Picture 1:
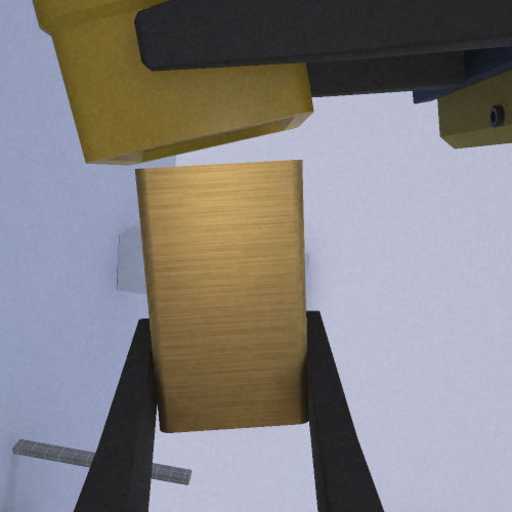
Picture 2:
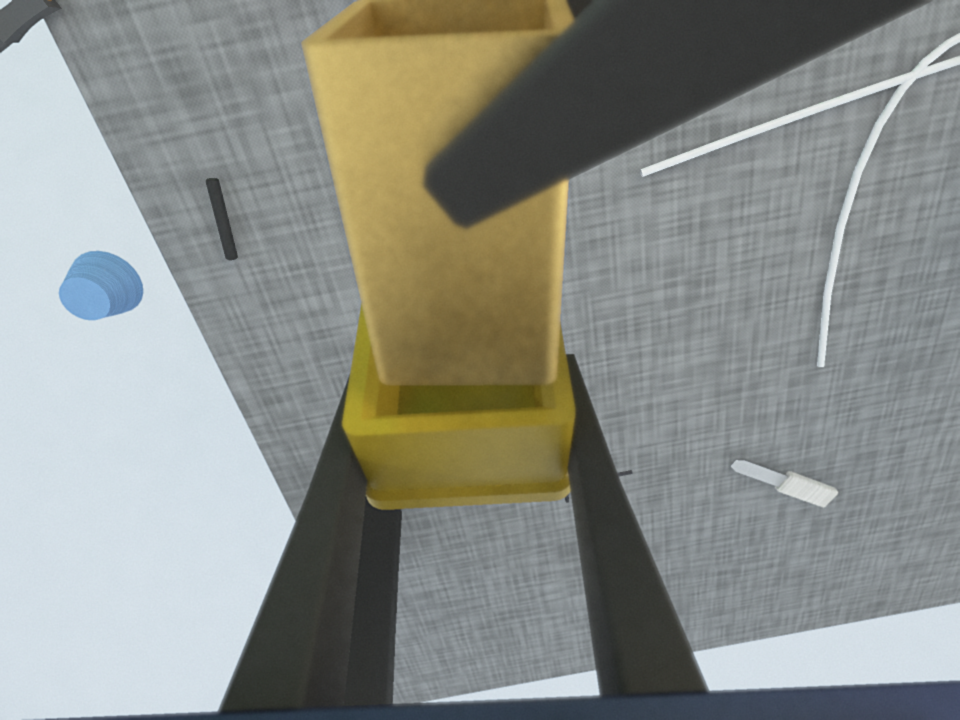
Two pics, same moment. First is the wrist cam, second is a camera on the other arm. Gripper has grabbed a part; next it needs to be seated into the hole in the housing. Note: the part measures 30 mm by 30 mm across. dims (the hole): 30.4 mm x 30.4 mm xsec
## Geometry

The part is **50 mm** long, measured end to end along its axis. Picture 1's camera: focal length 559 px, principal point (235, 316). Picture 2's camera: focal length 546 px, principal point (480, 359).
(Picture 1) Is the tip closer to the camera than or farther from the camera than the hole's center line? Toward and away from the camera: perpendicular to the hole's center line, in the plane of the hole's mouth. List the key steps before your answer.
Picture 1: tip at (218, 166), hole at (206, 142)
Picture 2: tip at (471, 328), hole at (457, 341)
Let g be the gap along the axis, d the offset away from picture 1's camera, and s the offset to the right in picture 1
s ≈ 1.4 mm
In picture 1 it looks 4.8 mm out along the axis: 1.0 g + 0.06 d = 4.8
In picture 2 it looks 2.8 mm across the axis (right is positive): -0.99 d - 0.16 s = 2.8
Solving: g = 5.0 mm, d = -3.1 mm
Answer: Closer

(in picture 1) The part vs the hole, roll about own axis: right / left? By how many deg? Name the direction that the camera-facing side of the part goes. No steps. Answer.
4° right

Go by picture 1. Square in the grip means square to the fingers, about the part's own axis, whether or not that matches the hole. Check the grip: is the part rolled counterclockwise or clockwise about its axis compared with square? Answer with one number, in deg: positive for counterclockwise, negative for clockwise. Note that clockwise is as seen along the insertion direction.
-4

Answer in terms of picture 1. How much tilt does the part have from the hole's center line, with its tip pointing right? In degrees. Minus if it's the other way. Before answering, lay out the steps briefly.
Tip at (218, 166)
50 mm back along its center line: (232, 398)
If it were straight, that would be at (267, 393)
The difference has a component of 34.7 px left
At about 4.49 px/mm, that's 34.7 / 4.49 = 7.7 mm
Its tail end leans asin(7.7 / 50) = 9° that way, so its tip points right
Answer: +9
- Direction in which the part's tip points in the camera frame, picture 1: [-0.06, -0.97, -0.24]
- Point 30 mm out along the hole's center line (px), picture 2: (440, 211)
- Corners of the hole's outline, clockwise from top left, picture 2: (387, 292), (529, 284), (543, 400), (373, 409)
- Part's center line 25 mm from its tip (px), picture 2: (462, 202)
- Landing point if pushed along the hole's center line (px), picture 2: (473, 346)
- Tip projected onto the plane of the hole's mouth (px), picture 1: (212, 140)

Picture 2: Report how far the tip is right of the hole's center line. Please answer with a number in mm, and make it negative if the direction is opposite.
+2.8
